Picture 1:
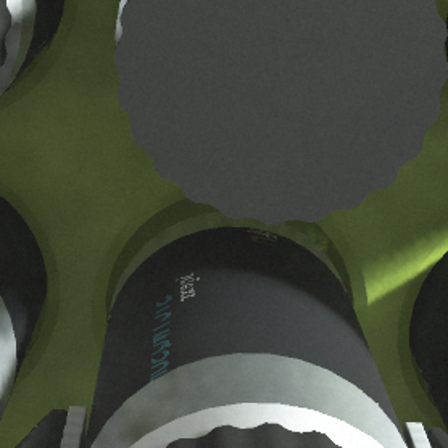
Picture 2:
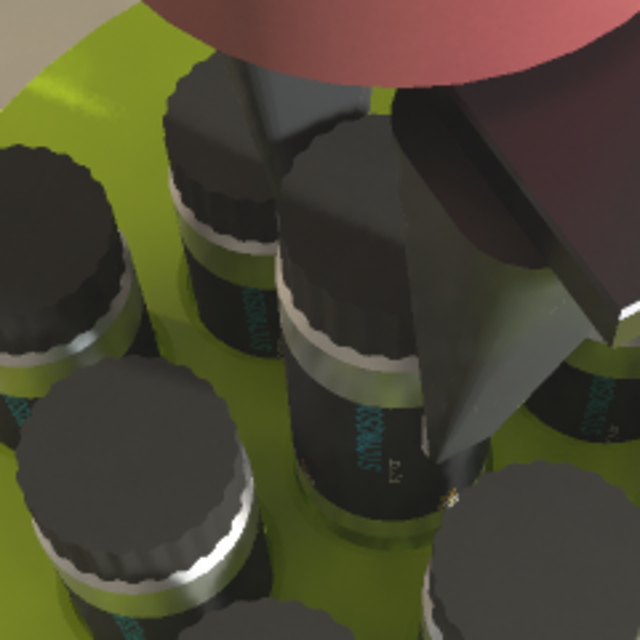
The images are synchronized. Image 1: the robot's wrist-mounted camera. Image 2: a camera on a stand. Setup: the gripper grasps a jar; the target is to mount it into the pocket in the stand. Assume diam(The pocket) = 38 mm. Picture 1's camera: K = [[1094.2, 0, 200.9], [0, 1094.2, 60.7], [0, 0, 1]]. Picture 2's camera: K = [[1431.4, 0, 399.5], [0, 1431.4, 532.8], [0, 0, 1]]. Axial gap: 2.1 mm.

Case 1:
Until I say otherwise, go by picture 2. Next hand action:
It's lined up and straight, so push it straight in.
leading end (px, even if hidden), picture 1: (229,323)
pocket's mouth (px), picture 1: (229,312)
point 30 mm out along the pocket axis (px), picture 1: (236,408)
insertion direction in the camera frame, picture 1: [0.00, -0.17, 0.99]
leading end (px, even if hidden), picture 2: (390,454)
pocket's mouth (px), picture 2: (393,457)
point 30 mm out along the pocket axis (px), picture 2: (394,379)
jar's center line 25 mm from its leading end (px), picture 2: (392,389)
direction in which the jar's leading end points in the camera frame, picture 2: [-0.02, 0.40, 0.92]
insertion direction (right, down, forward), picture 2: [-0.01, 0.40, 0.92]
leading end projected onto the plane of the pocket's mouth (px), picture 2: (390,459)
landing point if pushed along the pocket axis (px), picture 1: (229,317)
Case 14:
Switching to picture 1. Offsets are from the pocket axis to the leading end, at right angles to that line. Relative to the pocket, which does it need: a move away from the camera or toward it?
toward
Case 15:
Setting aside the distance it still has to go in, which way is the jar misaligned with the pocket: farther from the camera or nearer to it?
Farther
